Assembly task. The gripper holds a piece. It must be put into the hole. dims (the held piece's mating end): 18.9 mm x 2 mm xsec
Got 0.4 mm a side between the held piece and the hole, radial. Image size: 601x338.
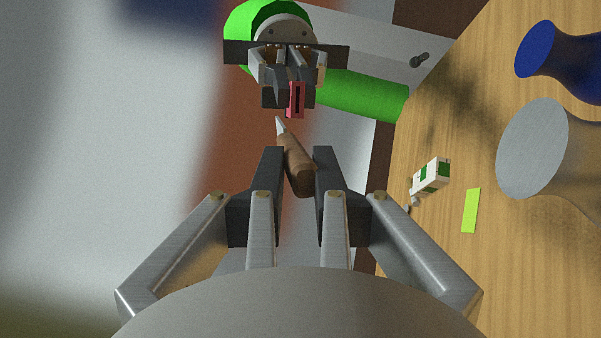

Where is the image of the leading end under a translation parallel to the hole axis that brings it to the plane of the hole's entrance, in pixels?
(276, 126)

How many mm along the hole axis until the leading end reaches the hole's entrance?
Can't tell exactly when looking along the axis: about 0 to 10 mm. A side view would settle it.

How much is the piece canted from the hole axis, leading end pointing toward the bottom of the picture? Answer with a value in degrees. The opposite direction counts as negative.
-6

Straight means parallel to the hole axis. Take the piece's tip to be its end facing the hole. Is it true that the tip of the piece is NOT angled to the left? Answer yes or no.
no

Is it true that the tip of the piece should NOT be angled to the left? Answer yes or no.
yes

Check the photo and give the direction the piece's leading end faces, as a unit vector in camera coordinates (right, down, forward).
[-0.14, -0.27, 0.95]

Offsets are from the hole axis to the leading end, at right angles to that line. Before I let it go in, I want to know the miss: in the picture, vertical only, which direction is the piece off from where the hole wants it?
Down

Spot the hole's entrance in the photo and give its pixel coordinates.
(297, 99)

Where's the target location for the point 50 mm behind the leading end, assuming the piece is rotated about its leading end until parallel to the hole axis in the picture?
(281, 132)

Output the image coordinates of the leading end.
(276, 126)
